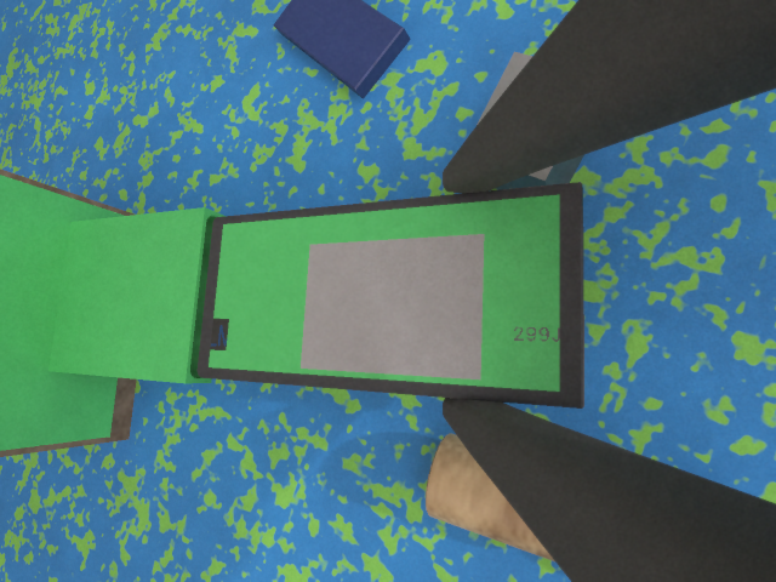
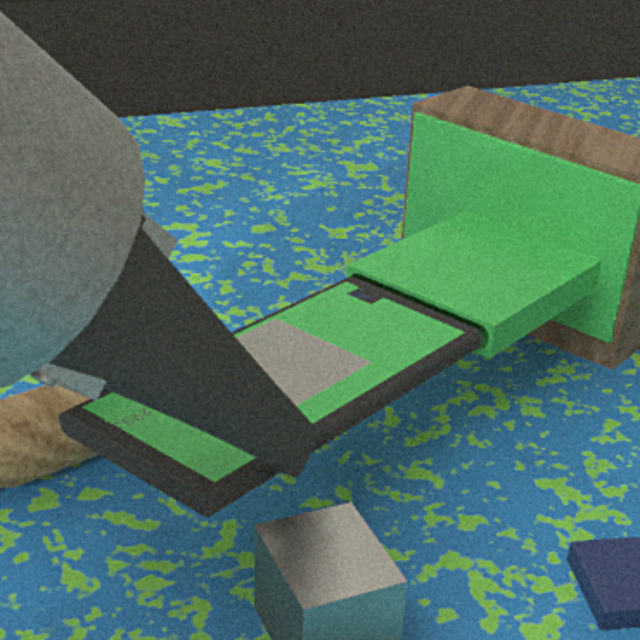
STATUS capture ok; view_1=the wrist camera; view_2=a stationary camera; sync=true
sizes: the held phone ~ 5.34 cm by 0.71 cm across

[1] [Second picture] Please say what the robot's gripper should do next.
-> It's lined up and straight, so guide it straight in.

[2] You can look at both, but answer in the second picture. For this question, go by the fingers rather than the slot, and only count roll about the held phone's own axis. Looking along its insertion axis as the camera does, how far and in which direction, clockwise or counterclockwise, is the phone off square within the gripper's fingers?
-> It's 9° clockwise off square in the fingers.
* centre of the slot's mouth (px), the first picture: (208, 295)
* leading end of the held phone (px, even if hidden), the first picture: (212, 296)
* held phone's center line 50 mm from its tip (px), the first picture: (344, 294)
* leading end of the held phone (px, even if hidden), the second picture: (412, 311)
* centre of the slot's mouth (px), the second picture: (416, 310)
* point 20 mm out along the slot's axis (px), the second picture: (377, 331)
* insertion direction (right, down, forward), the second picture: [0.58, -0.42, 0.69]
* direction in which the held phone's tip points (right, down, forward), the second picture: [0.58, -0.42, 0.69]
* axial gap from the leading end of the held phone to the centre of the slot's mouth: 2 mm
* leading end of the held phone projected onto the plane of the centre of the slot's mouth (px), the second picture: (416, 309)
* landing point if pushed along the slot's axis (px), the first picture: (207, 296)
